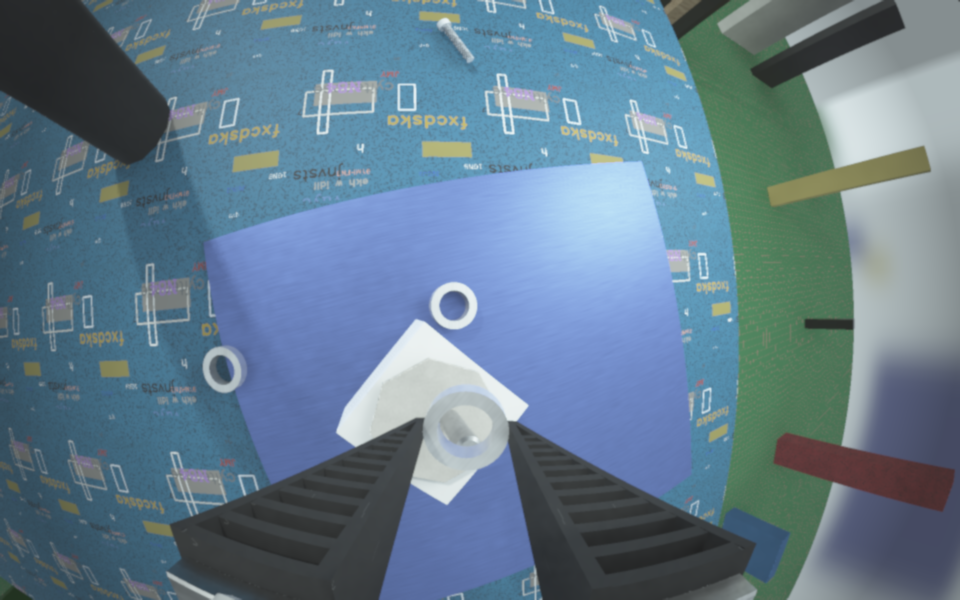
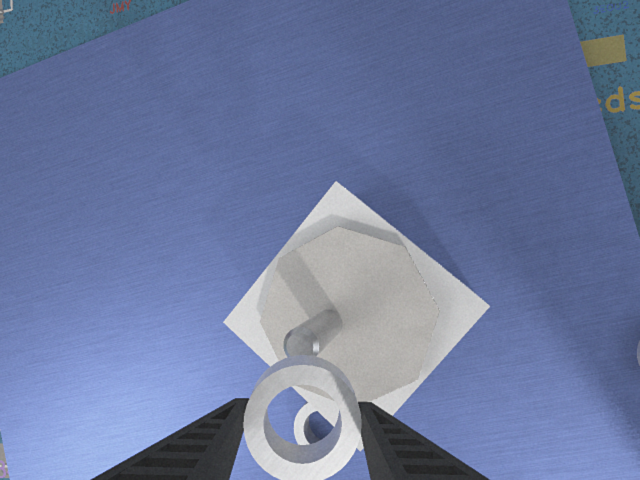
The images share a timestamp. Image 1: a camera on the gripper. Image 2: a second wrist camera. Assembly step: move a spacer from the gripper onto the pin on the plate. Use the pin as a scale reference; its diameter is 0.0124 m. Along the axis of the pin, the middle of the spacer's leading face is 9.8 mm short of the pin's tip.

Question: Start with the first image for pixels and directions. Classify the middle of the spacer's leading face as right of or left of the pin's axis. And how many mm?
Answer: 3.8 mm left
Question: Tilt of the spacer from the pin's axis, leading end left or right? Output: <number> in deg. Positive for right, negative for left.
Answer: +14
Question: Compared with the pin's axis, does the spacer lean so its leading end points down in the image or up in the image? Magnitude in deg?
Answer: 0°
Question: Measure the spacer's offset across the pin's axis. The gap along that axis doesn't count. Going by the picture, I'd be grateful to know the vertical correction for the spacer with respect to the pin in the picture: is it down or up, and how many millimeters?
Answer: Down, 16.7 mm
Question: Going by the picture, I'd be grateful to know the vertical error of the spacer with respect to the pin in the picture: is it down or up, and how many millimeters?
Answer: Up, 16.7 mm
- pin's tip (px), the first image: [469, 449]
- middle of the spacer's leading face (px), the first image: [466, 422]
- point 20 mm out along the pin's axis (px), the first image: [481, 467]
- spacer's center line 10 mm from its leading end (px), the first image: [465, 430]
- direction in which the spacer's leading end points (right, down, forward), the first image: [-0.02, 0.02, 1.00]
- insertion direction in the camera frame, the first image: [-0.27, 0.02, 0.96]
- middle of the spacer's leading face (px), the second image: [303, 408]
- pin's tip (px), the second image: [299, 346]
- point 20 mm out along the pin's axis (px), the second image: [281, 361]
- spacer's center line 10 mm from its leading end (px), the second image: [302, 421]
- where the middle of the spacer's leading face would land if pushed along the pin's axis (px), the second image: [311, 398]
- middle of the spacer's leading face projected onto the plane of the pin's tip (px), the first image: [460, 415]
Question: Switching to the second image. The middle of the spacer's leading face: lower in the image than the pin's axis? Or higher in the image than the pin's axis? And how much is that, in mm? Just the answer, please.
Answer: 16.7 mm lower
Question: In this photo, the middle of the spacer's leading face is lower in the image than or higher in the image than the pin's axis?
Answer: lower
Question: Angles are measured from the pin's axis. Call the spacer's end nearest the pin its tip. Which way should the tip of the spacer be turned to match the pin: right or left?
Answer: Right
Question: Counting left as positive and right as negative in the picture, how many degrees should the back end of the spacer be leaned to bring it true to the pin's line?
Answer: 14°
